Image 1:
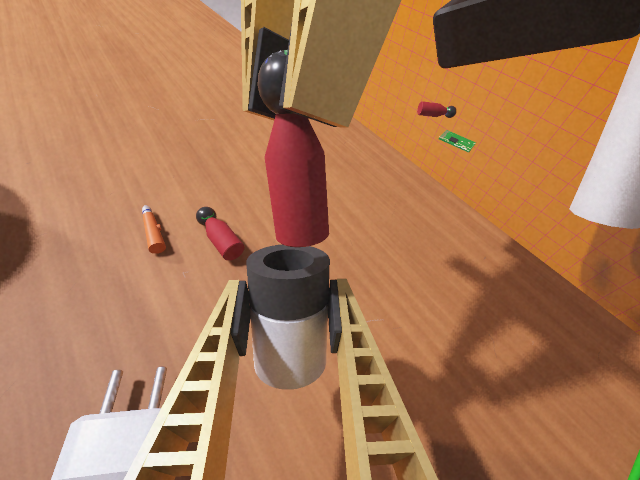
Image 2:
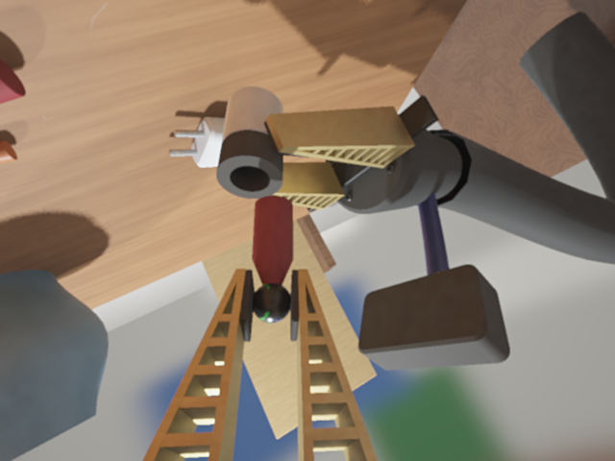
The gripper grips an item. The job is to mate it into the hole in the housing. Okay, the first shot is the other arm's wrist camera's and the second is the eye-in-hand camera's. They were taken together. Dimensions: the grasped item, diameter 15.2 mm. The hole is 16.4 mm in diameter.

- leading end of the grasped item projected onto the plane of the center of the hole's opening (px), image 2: (274, 182)

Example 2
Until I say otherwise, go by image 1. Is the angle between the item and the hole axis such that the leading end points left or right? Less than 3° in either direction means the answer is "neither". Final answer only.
right

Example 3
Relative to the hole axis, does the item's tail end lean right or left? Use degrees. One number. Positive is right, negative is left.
-5.3
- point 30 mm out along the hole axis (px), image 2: (244, 244)

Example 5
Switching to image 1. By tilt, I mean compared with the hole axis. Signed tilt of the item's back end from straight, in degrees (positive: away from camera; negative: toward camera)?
-3.7°

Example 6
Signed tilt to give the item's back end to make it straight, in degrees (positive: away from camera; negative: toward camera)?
+3.7°
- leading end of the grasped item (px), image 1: (302, 236)
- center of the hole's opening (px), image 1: (288, 259)
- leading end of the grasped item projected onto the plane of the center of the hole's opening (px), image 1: (302, 271)

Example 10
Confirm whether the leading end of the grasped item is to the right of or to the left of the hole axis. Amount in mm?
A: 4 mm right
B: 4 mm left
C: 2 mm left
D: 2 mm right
A

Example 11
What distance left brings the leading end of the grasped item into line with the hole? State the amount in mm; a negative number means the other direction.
+4
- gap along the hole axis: 11 mm
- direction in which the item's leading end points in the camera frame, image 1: [0.07, 0.90, 0.42]
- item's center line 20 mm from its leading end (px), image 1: (295, 165)

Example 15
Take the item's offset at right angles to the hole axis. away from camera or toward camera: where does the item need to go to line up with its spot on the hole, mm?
away from camera, 9 mm
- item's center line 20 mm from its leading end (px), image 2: (273, 252)
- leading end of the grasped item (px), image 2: (274, 204)
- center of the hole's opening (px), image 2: (250, 179)
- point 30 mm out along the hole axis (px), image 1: (286, 164)

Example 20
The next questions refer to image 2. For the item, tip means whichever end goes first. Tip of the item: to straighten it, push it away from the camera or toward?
Away

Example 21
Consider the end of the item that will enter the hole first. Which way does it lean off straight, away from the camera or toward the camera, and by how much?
Toward the camera, 6.4°
